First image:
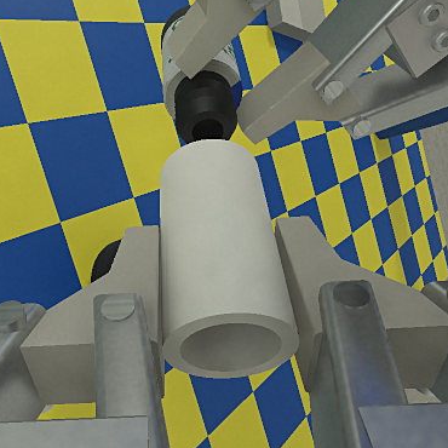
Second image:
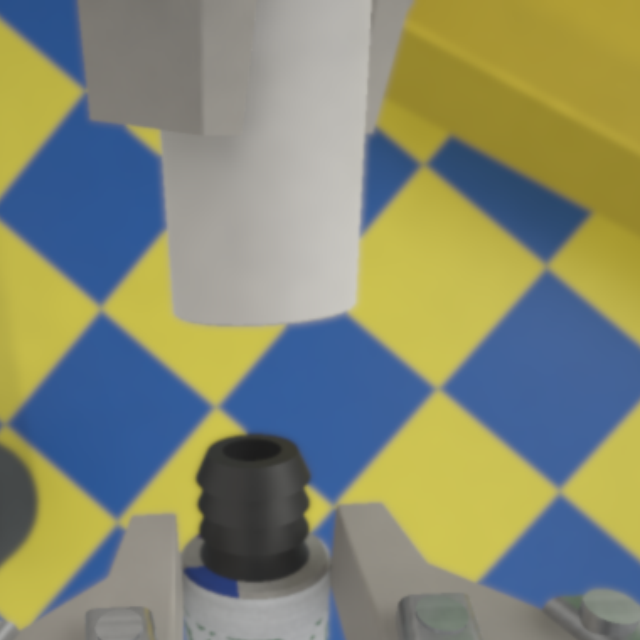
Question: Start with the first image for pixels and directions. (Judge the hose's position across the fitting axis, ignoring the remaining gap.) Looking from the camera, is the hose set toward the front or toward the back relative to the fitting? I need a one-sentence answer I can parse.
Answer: It is set toward the front.

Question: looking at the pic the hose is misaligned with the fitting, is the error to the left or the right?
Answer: to the left

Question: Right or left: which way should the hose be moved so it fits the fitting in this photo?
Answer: right
